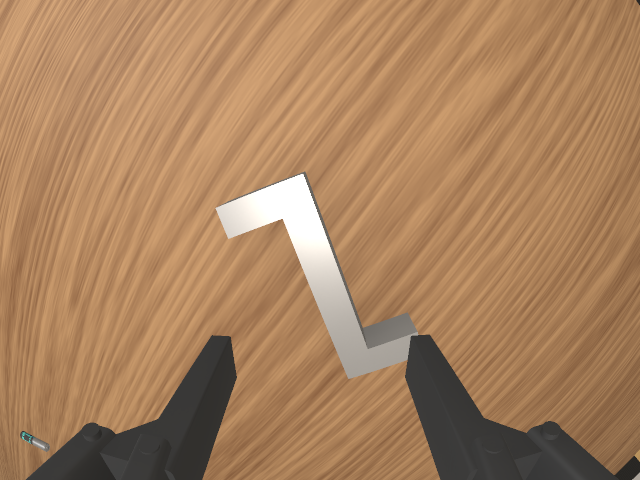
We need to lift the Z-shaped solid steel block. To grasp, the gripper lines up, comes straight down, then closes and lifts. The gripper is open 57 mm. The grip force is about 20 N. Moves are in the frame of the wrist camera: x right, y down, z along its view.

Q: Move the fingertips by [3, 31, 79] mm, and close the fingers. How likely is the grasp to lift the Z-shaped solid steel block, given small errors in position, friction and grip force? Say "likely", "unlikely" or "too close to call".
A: unlikely
